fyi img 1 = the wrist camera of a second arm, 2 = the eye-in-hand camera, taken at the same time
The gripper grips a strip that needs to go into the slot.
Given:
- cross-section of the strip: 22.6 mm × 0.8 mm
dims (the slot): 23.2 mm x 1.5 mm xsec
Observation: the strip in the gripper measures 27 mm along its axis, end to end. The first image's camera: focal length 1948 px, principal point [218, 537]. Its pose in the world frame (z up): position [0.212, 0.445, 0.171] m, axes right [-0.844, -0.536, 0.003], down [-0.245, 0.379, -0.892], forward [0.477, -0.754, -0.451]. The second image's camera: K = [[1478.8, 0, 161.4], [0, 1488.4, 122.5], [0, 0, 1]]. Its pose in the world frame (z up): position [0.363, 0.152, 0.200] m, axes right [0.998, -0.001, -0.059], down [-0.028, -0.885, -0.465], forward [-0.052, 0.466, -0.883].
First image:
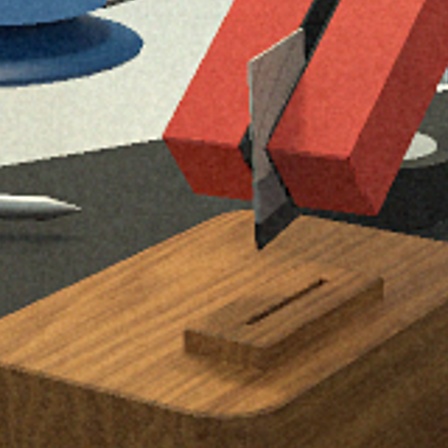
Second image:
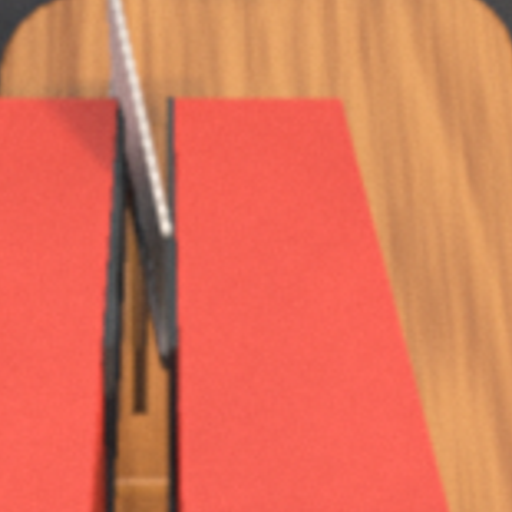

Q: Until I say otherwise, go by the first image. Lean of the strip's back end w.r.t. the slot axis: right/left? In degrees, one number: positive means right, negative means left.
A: -4
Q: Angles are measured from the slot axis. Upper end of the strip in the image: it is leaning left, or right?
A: left
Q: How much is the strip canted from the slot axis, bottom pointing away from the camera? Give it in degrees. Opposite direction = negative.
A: -1
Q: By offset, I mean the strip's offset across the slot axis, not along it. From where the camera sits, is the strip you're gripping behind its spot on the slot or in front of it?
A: Behind
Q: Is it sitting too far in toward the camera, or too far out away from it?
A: Too far out away from it
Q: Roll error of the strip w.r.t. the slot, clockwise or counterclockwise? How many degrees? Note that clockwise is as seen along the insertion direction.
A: 11° counterclockwise
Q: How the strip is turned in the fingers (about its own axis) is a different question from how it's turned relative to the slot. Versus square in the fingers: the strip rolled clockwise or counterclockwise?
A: counterclockwise
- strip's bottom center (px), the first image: [284, 226]
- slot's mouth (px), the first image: [286, 300]
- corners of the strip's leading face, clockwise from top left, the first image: [256, 249], [305, 205], [311, 205], [261, 249]
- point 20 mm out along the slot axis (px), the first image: [289, 172]
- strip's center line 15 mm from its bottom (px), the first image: [280, 127]
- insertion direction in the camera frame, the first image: [0.00, 0.89, 0.45]
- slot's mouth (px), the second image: [140, 291]
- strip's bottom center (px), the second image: [140, 248]
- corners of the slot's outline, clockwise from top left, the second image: [133, 180], [148, 179], [147, 412], [131, 412]
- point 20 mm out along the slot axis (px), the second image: [122, 202]
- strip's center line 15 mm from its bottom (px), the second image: [138, 169]
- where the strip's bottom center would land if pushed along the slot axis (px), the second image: [149, 296]
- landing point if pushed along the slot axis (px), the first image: [283, 298]
